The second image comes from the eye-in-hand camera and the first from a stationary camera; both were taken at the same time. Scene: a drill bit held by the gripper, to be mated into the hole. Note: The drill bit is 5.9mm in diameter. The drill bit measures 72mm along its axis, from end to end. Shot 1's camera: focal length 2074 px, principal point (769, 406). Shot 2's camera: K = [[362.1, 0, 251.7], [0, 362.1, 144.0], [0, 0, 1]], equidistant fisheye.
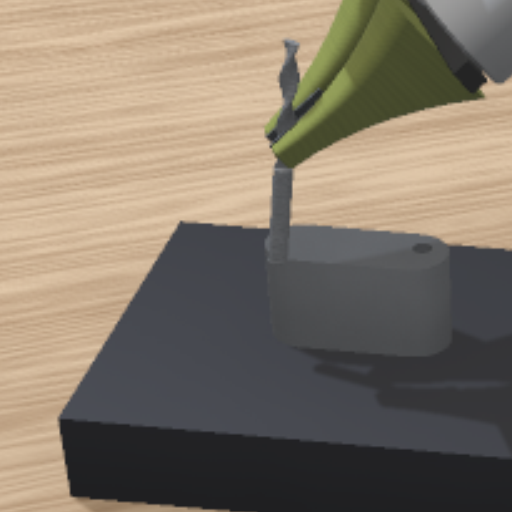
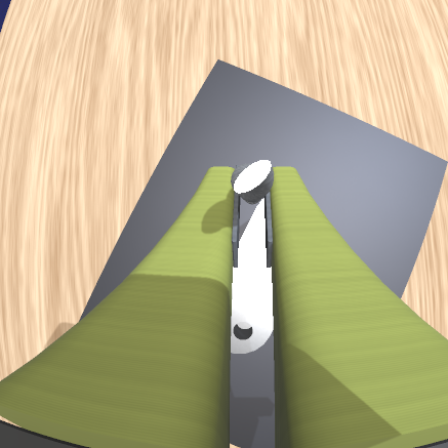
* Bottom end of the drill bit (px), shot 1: (277, 262)
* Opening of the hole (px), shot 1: (422, 248)
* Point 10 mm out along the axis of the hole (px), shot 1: (421, 219)
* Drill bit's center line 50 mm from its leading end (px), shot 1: (287, 111)
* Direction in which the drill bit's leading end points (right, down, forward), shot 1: [-0.17, 0.85, 0.50]
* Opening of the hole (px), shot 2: (242, 330)
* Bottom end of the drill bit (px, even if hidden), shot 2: (252, 195)
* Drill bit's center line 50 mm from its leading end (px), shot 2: (252, 186)
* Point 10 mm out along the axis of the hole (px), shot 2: (241, 337)
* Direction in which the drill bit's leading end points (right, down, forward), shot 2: [0.00, 0.17, 0.98]
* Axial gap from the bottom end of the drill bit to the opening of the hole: 0.5 mm
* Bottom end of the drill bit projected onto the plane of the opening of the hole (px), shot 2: (252, 195)
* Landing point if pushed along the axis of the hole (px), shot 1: (277, 263)
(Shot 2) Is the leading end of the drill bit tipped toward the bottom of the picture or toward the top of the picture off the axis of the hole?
Up
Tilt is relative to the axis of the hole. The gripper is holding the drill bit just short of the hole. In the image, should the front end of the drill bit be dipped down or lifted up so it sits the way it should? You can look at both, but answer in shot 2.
down
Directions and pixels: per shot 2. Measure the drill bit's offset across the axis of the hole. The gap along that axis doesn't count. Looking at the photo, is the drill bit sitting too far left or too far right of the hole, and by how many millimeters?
Too far right, 2.9 mm
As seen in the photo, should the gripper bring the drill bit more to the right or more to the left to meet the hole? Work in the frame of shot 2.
It should bring it more to the left.
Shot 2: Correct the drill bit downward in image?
Yes
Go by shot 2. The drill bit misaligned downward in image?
No
